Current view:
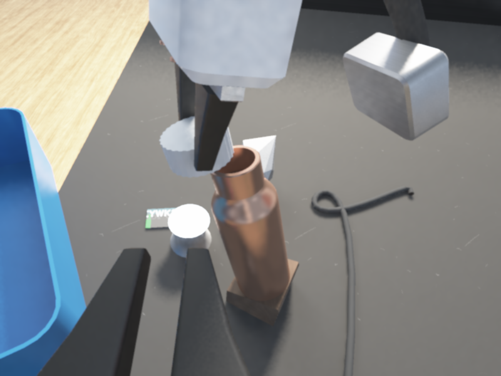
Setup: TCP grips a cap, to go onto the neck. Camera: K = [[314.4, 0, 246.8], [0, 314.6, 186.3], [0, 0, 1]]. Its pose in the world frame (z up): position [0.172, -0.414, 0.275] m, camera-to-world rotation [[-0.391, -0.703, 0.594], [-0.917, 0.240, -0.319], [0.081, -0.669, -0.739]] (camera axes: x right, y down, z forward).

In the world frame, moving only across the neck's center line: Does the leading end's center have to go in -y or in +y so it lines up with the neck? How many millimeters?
-y, 17.3 mm
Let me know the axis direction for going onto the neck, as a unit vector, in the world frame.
[-0.22, -0.18, -0.96]
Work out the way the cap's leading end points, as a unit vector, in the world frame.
[-0.23, -0.18, -0.96]
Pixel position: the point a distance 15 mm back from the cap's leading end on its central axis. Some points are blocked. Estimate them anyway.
[194, 134]
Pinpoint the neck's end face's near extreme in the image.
[239, 174]
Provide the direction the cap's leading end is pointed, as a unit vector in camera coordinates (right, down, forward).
[0.17, 0.76, 0.63]
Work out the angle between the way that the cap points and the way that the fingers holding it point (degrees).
20.3°
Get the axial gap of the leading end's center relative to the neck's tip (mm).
9.3 mm
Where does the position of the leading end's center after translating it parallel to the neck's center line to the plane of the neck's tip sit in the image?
[205, 169]
